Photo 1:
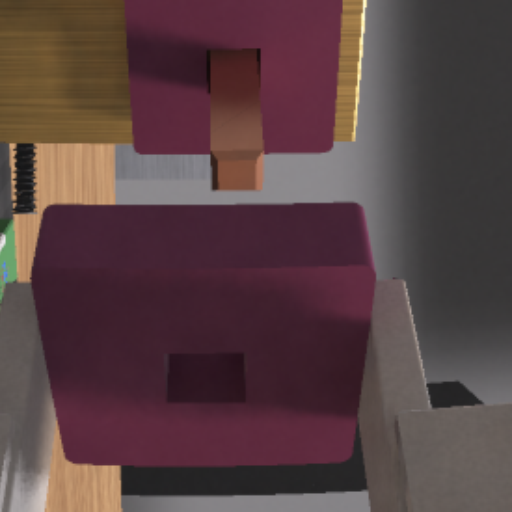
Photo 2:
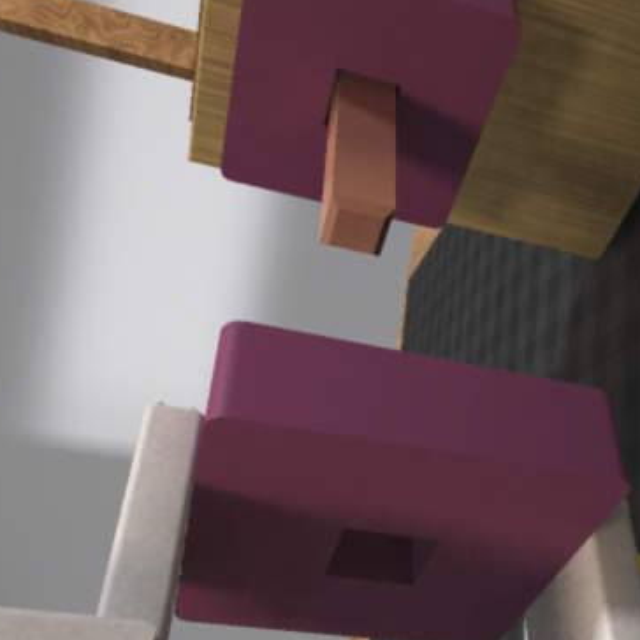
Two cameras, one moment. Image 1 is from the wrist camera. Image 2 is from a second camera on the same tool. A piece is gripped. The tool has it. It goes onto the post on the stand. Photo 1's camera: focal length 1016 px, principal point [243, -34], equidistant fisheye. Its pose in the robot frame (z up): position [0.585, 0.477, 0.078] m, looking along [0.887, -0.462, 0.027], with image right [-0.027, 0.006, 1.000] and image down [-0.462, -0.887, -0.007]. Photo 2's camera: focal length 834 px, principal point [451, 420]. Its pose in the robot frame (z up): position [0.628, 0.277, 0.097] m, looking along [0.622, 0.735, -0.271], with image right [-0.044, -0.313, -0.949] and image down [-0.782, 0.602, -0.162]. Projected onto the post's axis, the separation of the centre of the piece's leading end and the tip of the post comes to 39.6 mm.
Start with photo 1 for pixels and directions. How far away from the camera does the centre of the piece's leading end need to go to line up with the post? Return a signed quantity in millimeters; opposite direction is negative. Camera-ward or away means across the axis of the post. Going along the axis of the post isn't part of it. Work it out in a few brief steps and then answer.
Photo 1: leading end at [205, 313], post at [237, 175]
Photo 2: leading end at [381, 469], post at [356, 231]
Let g be the gap along the axis, d the offset away from photo 1's camera, and s the offset to the right in photo 1
s ≈ -5.6 mm
In photo 1 it looks 21.0 mm out along the axis: 0.63 g + 0.77 d + 0.02 s = 21.0
In photo 2 it looks 29.6 mm out along the axis: 0.63 g - 0.76 d - 0.15 s = 29.6
Solving: g = 39.6 mm, d = -5.0 mm
Final answer: 5.0
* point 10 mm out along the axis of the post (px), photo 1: [238, 211]
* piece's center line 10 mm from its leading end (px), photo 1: [205, 363]
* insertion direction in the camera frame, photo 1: [-0.03, -0.46, 0.89]
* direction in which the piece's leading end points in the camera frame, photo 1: [-0.03, -0.46, 0.89]
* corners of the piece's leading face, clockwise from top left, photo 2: [222, 314], [617, 390], [485, 571], [187, 535]
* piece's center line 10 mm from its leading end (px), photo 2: [381, 537]
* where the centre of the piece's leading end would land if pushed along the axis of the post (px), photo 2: [383, 264]
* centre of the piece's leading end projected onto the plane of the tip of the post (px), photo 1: [206, 153]
